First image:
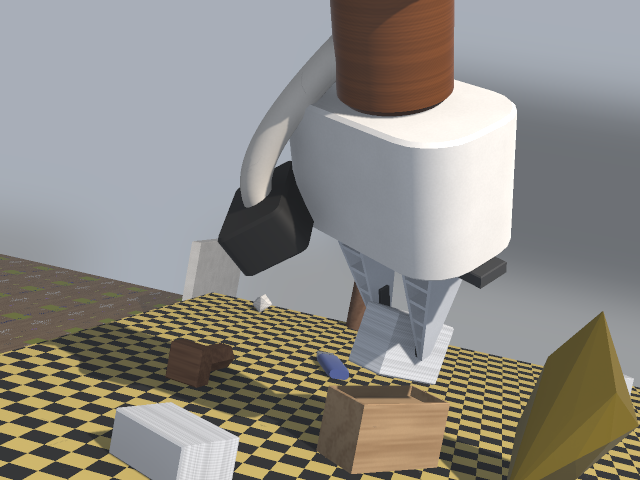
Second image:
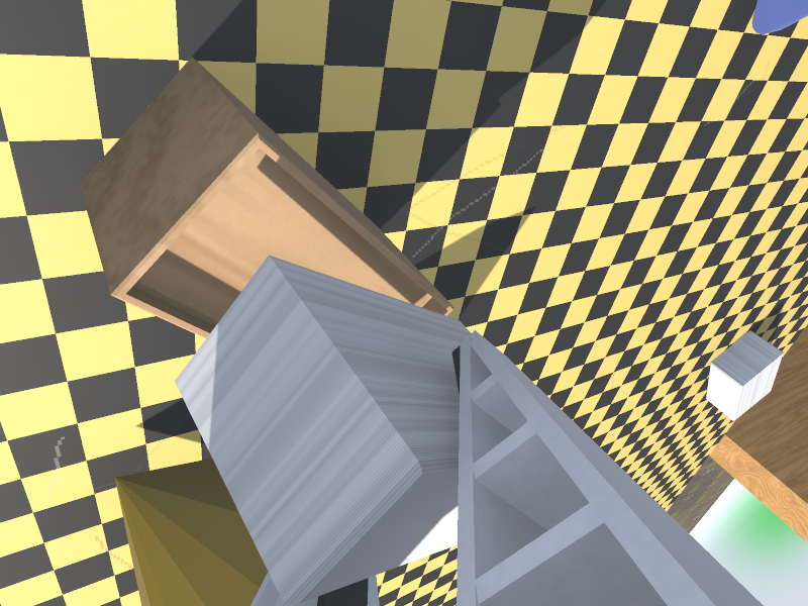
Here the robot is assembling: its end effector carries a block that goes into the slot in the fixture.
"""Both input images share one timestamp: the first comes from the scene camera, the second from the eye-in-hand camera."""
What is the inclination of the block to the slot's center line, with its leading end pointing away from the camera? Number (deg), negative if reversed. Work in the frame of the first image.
-6
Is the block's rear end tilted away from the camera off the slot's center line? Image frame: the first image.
yes
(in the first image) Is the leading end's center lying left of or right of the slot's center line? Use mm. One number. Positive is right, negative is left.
-1
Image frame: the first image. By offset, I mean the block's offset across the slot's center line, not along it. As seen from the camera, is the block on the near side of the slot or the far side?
near
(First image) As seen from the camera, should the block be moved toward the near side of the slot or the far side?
far
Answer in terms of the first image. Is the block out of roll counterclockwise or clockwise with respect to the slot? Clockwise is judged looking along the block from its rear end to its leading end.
counterclockwise
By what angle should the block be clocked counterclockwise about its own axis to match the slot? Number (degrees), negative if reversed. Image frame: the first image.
-10
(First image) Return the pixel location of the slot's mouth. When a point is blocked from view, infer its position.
[390, 394]
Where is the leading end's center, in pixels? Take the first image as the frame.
[392, 373]
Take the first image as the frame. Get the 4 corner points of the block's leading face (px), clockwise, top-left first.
[350, 361], [404, 372], [432, 385], [378, 374]
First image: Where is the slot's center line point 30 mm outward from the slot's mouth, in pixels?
[401, 334]
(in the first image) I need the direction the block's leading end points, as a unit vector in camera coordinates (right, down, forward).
[-0.32, 0.95, 0.00]
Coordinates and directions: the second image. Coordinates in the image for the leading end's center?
[342, 341]
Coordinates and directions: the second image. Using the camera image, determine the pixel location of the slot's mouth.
[319, 304]
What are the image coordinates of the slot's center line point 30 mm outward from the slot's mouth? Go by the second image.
[411, 437]
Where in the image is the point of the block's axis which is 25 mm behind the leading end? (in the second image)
[441, 474]
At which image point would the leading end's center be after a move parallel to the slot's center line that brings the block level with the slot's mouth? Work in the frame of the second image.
[314, 301]
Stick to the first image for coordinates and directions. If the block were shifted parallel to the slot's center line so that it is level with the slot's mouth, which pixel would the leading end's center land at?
[388, 394]
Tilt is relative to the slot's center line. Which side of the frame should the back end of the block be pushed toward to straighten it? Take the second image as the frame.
Left
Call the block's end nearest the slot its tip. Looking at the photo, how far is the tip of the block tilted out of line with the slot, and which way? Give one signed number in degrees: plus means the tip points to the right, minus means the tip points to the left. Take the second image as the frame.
-2°
